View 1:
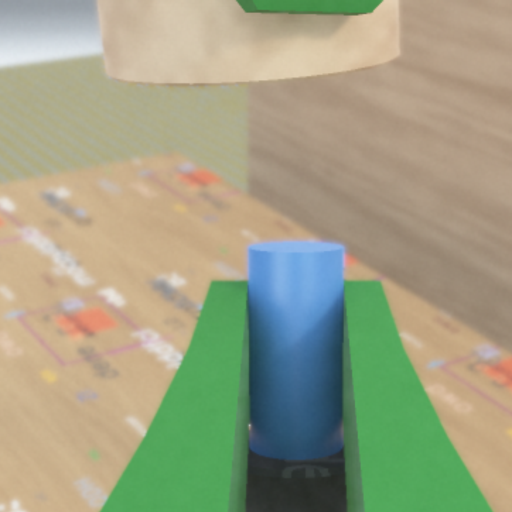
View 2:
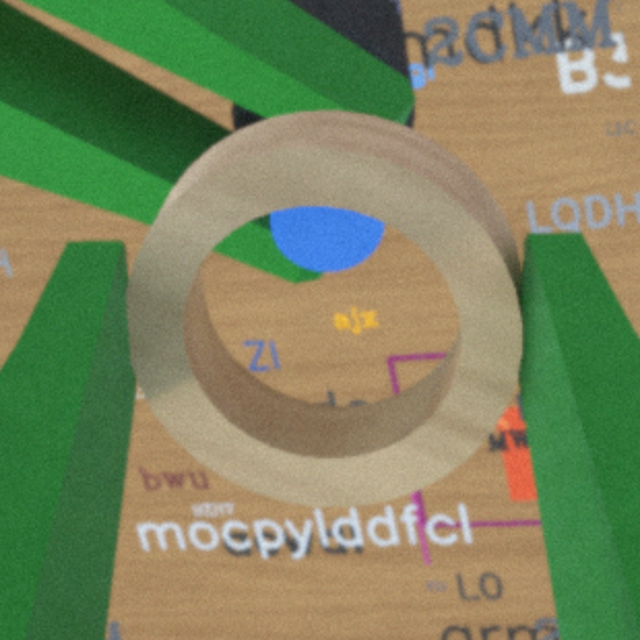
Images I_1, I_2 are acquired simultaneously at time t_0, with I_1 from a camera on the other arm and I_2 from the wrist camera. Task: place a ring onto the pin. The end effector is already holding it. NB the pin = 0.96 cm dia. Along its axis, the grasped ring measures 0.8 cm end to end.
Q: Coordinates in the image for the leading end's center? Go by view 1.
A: (253, 63)
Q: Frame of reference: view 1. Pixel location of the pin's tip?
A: (295, 246)
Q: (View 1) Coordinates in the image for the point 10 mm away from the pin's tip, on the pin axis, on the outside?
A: (295, 144)
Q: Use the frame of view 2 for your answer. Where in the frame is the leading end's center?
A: (333, 289)
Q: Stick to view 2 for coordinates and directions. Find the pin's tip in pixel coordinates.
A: (327, 222)
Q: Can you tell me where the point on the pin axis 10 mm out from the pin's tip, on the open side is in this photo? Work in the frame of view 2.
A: (330, 285)
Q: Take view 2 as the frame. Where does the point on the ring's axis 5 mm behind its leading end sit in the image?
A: (325, 318)
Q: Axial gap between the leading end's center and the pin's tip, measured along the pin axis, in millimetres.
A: 17.5 mm
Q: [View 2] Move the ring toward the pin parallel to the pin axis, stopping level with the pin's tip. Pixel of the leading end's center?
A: (329, 178)
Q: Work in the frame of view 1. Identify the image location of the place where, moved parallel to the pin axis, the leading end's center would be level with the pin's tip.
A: (255, 248)
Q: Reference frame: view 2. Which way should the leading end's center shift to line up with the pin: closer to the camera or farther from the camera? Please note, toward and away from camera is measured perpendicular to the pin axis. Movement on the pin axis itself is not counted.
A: Farther
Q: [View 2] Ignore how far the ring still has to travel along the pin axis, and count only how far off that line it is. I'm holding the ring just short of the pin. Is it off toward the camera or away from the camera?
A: It's off toward the camera.
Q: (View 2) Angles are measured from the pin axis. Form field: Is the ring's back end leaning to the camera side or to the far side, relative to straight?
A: The back end leans 6.9° to the camera side.
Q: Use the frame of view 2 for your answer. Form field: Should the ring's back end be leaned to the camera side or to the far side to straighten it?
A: The back end should be leaned 6.9° to the far side.
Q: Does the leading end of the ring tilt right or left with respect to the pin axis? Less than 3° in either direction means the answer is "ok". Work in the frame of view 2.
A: Right
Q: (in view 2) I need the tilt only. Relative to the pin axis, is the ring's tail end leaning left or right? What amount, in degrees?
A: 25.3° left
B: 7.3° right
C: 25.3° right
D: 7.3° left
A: D
